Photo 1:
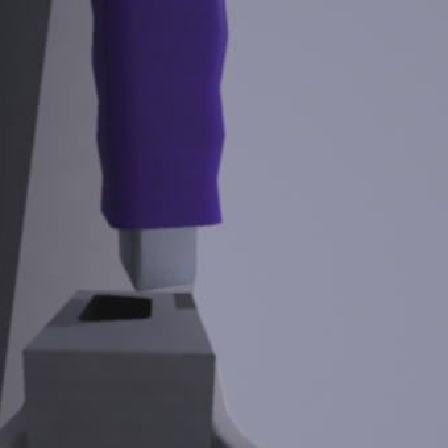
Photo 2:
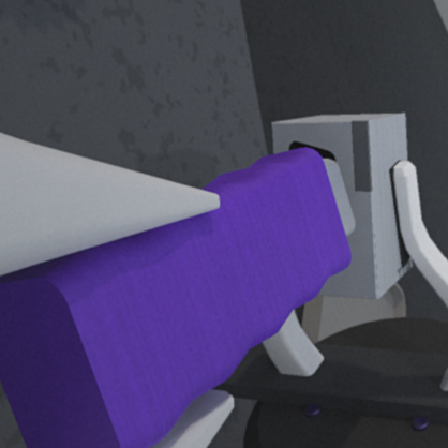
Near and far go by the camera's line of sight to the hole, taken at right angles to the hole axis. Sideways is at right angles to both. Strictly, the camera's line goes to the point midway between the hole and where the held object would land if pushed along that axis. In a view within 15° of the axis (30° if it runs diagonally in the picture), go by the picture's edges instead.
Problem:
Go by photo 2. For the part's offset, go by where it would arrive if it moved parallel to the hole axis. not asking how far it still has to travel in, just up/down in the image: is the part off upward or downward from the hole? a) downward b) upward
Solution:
a

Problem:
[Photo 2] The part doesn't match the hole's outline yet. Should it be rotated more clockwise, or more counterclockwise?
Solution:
It should be rotated more clockwise.

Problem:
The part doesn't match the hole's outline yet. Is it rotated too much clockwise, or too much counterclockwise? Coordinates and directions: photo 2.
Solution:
It's rotated too much counterclockwise.

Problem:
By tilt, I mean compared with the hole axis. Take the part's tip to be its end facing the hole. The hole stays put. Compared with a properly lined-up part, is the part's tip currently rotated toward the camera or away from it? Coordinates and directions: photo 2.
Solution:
The tip is rotated 5° toward the camera.

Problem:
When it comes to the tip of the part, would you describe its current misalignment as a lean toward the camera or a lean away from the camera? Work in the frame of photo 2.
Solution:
Toward

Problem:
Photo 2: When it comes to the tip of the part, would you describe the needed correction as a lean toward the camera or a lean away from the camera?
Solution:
Away

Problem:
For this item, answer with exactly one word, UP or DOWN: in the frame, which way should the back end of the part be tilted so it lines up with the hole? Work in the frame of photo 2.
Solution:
UP

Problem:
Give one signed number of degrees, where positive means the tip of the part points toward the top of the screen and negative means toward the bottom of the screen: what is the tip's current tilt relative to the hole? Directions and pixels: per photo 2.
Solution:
6

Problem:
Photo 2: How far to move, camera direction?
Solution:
6.5 mm away from the camera.
